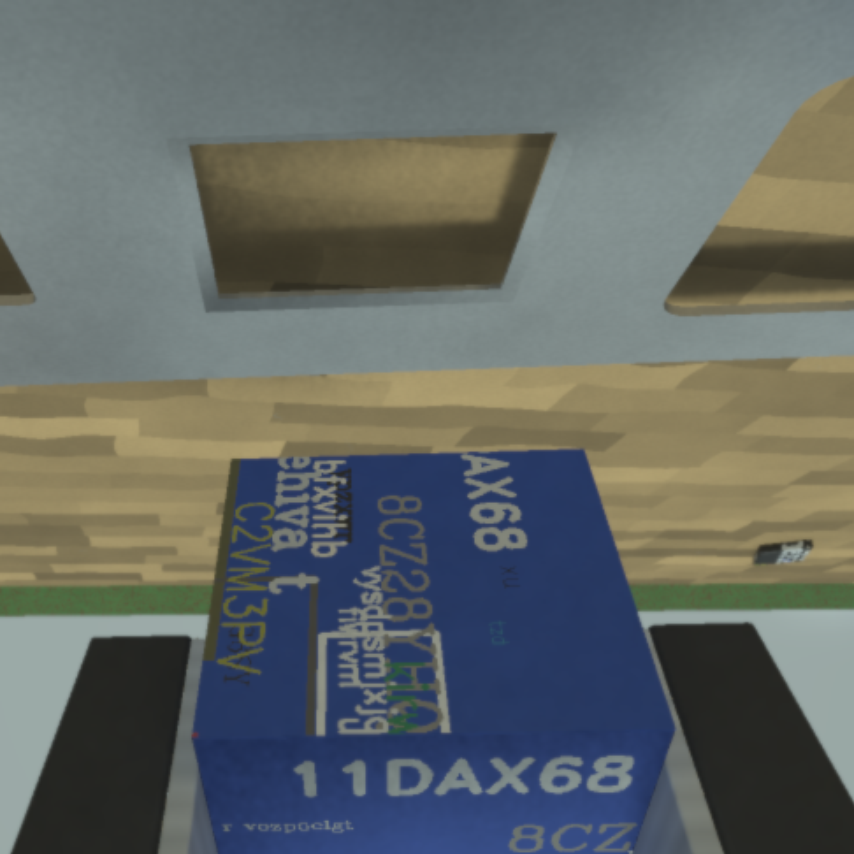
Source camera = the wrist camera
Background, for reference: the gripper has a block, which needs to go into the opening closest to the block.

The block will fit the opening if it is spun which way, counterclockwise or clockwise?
clockwise
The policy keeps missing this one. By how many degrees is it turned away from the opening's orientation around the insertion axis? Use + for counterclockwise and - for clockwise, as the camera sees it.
2°
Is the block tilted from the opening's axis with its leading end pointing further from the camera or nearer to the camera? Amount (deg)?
35° further
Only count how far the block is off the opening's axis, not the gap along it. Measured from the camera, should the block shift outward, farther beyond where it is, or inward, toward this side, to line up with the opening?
Outward
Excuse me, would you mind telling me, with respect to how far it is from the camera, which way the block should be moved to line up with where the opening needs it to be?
Farther from the camera
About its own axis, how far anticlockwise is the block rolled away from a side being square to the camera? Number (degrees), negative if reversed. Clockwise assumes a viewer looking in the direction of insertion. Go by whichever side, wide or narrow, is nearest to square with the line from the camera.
-4
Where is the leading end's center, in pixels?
(403, 551)
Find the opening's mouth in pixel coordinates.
(366, 232)
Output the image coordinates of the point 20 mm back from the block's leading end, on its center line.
(416, 718)
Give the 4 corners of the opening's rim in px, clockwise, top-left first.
(188, 151), (558, 139), (501, 294), (219, 304)
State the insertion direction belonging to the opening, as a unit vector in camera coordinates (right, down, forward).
[-0.04, -0.98, 0.18]
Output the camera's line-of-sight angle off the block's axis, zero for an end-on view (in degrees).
40
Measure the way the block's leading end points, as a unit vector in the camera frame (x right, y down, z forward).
[0.01, -0.71, 0.71]
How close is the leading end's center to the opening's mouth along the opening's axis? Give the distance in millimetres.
42.8 mm
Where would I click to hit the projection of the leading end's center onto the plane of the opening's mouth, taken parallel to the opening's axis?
(379, 140)
